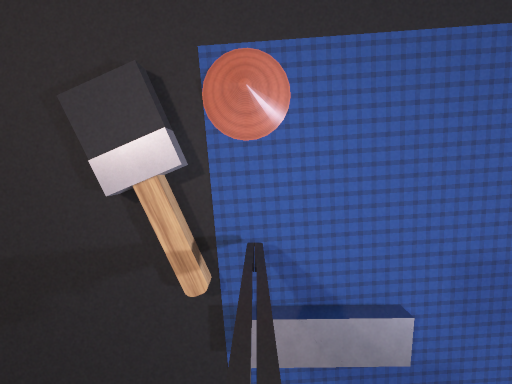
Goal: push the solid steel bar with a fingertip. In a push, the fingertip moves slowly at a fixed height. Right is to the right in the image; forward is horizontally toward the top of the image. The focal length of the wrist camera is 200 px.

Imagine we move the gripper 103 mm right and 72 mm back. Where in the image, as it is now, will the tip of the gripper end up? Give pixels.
[390, 335]

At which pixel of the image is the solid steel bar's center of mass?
[322, 335]

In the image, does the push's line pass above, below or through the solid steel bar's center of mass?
Above it

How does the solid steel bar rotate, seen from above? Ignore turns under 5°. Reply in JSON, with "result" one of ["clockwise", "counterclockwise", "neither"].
{"result": "clockwise"}

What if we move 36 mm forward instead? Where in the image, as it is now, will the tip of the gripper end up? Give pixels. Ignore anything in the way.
[254, 194]
